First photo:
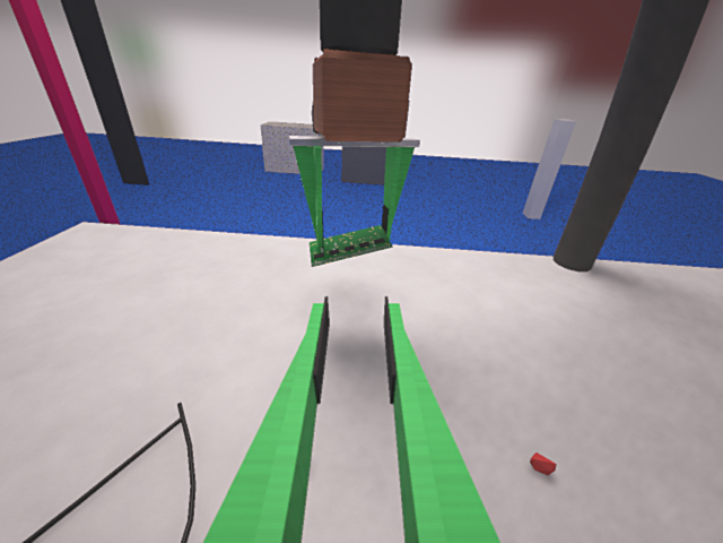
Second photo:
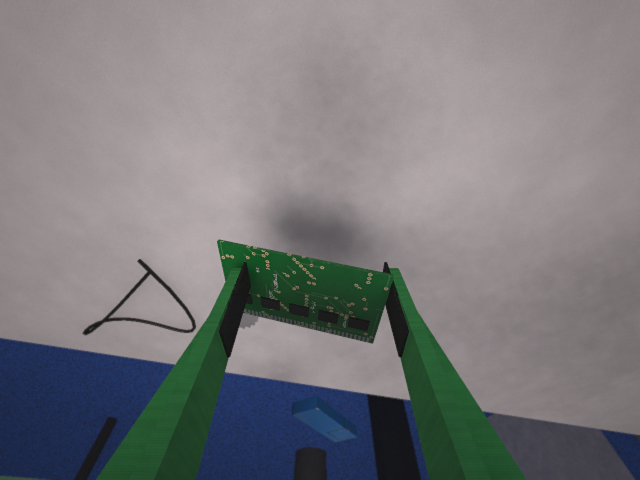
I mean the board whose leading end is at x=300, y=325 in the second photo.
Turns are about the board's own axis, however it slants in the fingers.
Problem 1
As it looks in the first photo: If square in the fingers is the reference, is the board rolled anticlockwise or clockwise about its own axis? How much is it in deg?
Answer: anticlockwise, 13 degrees
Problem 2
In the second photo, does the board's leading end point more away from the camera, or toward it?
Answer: away
